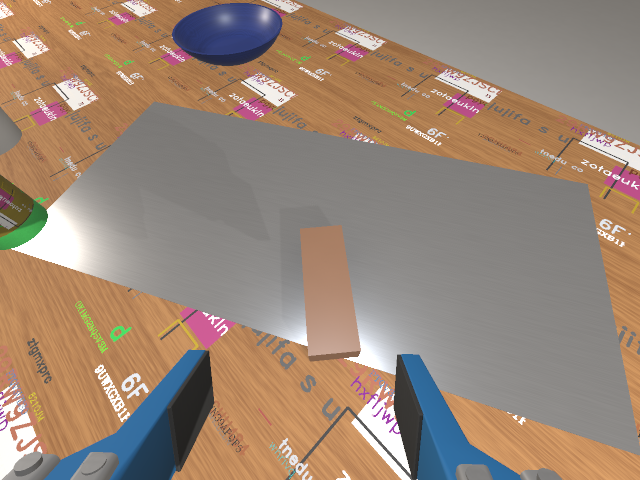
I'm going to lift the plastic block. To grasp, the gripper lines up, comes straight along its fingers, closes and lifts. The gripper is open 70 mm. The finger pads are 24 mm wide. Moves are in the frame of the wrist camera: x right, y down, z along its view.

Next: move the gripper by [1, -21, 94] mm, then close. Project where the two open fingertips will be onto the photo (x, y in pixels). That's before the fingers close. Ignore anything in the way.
[261, 284] and [361, 285]

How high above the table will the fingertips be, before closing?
14 mm

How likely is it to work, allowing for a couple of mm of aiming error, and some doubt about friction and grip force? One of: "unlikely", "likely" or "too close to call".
likely

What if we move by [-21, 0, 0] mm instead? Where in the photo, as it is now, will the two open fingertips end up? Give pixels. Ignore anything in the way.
[158, 377] and [340, 381]

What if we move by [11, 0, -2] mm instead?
[238, 379] and [424, 383]
